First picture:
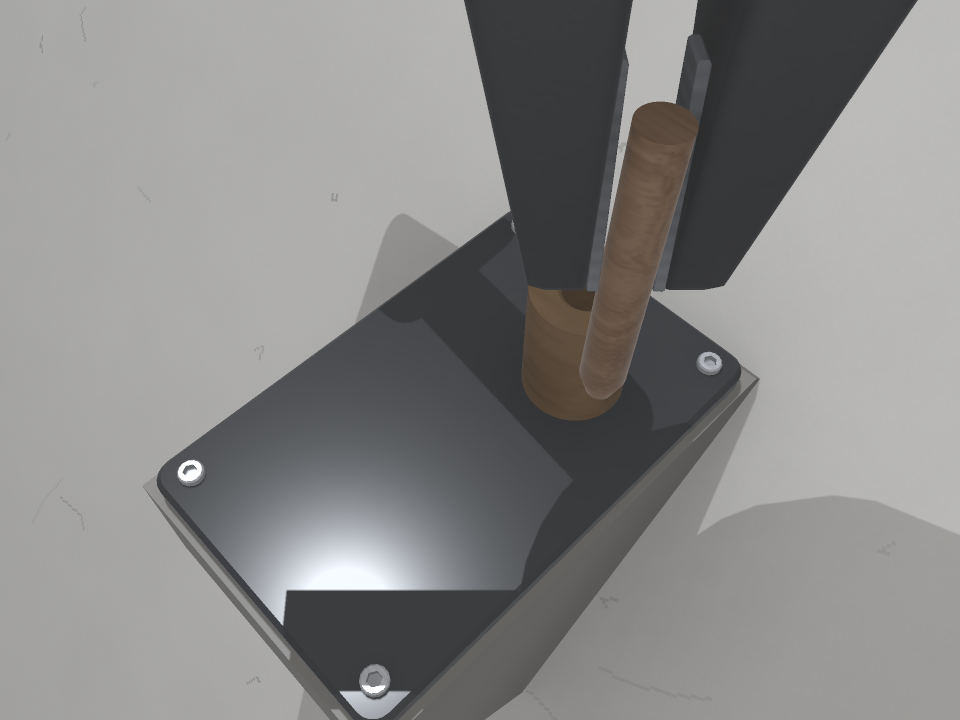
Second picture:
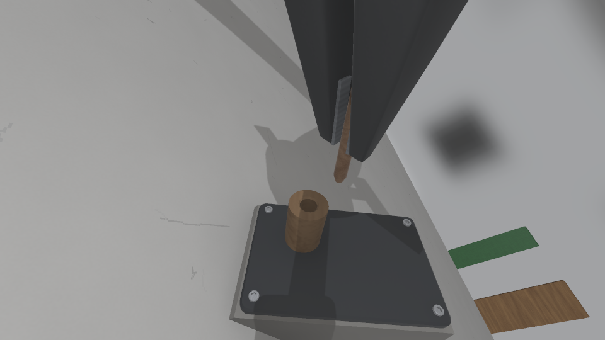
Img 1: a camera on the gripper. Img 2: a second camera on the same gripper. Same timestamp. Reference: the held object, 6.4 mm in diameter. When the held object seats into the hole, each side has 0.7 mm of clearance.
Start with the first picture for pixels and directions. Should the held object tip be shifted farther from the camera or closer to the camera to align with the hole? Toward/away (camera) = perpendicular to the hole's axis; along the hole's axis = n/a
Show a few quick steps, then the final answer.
The first picture: leading end at (598, 388), hole at (586, 287)
The second picture: leading end at (338, 180), hole at (308, 204)
Let g be the gap along the axis, d the offset away from the first picture's camera, and s the offset to the right in the first picture
s ≈ 4.4 mm
In the first picture it looks -13.4 mm out along the axis: 0.63 g + 0.77 d - 0.02 s = -13.4
In the second picture it looks 14.0 mm out along the axis: 0.67 g - 0.48 d + 0.56 s = 14.0
Solving: g = 3.0 mm, d = -19.8 mm
So: Farther
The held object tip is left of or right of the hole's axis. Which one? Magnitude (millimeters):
Right, 4.4 mm
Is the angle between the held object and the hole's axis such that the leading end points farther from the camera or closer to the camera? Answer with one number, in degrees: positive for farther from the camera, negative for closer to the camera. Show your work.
If it were straight, the held object would be seen about 33° from end-on
It's seen about 35° from end-on
Its tail end leans 35 - 33 = 2° farther from the camera, so its leading end points closer to the camera
So: -2
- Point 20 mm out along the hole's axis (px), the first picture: (602, 195)
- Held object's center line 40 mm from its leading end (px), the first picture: (653, 169)
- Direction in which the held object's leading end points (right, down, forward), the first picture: [-0.03, 0.58, 0.81]
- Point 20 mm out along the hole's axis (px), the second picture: (315, 170)
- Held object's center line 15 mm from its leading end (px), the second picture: (344, 156)
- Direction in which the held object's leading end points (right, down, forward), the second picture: [-0.07, 0.76, 0.65]
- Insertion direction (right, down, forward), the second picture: [-0.11, 0.75, 0.65]
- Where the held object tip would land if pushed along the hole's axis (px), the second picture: (337, 185)
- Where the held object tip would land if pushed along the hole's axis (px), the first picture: (596, 399)
